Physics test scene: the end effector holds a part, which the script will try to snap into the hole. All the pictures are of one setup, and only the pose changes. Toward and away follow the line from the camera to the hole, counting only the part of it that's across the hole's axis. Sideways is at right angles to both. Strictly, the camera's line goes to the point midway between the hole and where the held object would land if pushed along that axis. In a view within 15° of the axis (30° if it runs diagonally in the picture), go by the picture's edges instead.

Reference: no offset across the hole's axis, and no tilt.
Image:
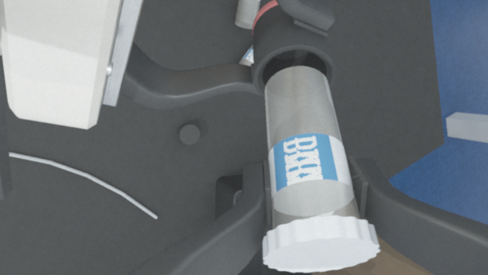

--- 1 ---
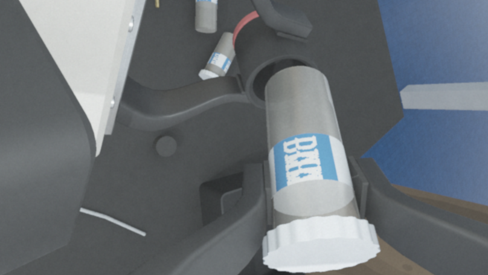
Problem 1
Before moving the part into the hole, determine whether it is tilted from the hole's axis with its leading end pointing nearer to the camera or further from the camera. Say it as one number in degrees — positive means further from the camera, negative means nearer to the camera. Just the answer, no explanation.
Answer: +4
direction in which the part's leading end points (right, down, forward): [-0.06, -0.78, 0.62]

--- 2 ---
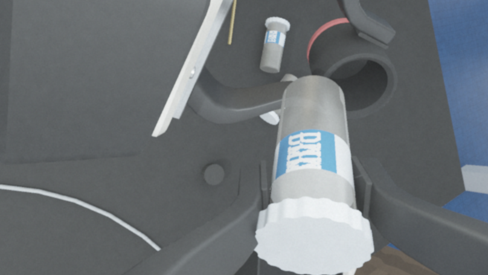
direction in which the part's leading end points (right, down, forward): [0.10, -0.66, 0.74]

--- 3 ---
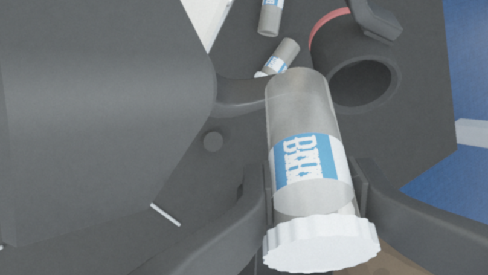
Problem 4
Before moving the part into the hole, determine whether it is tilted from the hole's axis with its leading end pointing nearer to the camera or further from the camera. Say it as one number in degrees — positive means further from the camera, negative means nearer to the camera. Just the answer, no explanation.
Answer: 0
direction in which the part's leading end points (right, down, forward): [-0.06, -0.77, 0.64]

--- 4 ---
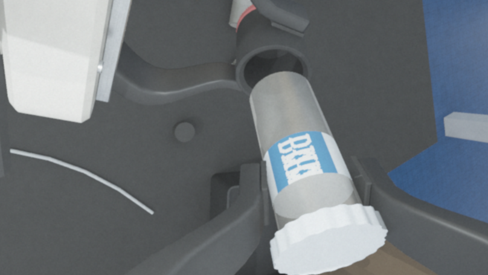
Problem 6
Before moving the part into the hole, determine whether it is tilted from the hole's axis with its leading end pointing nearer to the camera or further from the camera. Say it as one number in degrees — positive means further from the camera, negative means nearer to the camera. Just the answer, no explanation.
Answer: +4
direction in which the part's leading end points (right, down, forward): [-0.20, -0.71, 0.67]

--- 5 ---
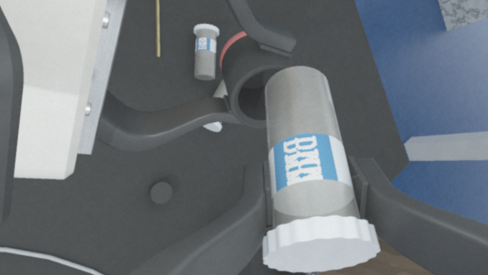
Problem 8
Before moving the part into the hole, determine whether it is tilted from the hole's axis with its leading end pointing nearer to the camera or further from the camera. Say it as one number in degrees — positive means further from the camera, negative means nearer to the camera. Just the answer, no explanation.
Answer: -5
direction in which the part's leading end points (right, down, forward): [-0.06, -0.78, 0.62]

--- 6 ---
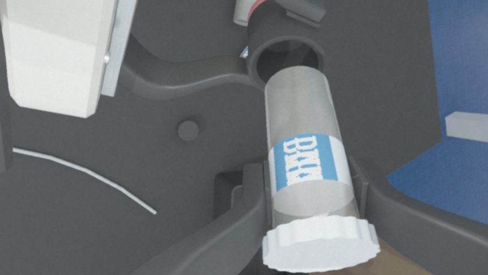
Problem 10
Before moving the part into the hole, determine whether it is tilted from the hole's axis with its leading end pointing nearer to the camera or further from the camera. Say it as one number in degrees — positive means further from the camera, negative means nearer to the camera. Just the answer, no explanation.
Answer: 0
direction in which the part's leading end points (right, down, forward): [-0.06, -0.78, 0.62]
